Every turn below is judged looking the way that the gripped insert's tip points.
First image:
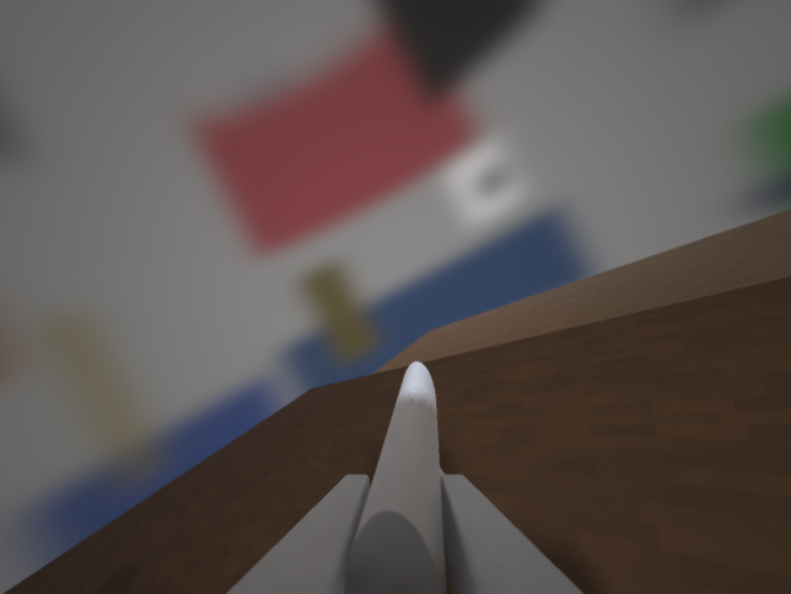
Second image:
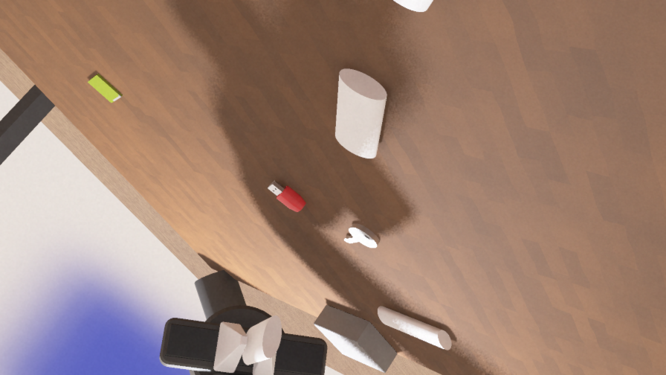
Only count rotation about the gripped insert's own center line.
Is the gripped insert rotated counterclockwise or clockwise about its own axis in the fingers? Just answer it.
Counterclockwise
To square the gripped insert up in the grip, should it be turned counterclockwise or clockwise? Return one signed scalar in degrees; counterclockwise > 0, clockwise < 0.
-3
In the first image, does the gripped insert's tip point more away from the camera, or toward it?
Away
